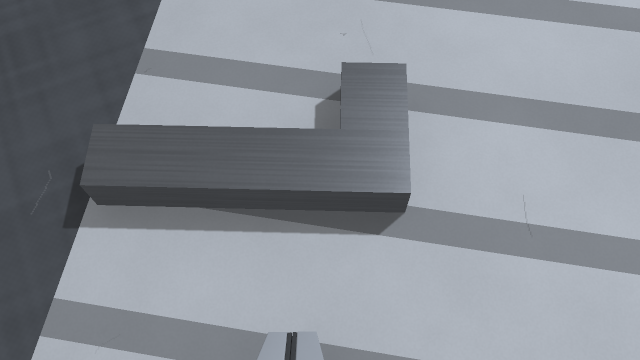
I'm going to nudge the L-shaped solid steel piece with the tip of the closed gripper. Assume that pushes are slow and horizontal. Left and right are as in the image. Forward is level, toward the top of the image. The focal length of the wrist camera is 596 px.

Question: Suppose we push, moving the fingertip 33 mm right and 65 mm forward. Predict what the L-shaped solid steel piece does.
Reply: It slides, and turns counterclockwise by about 20° (seen from above).
